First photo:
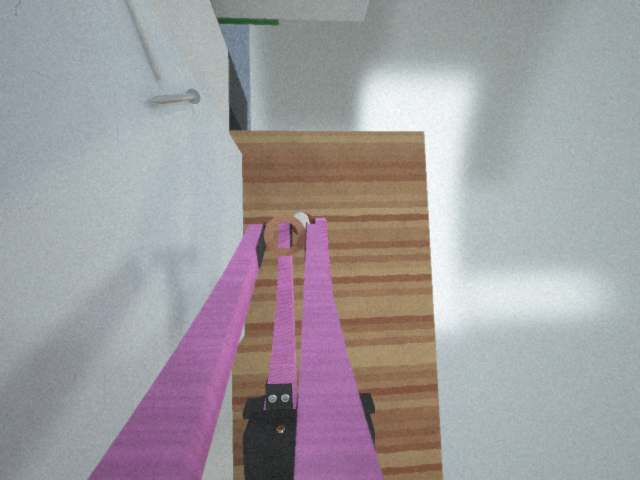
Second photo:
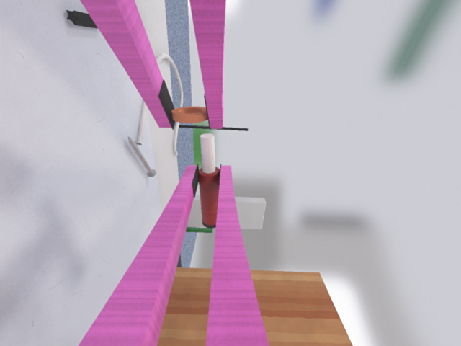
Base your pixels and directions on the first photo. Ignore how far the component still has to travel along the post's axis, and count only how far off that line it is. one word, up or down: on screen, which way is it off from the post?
down

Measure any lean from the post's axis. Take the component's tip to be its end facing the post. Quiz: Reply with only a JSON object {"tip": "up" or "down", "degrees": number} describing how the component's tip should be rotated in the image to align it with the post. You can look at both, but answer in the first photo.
{"tip": "down", "degrees": 4}

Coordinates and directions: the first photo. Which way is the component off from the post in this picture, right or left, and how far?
Left, 6.6 mm
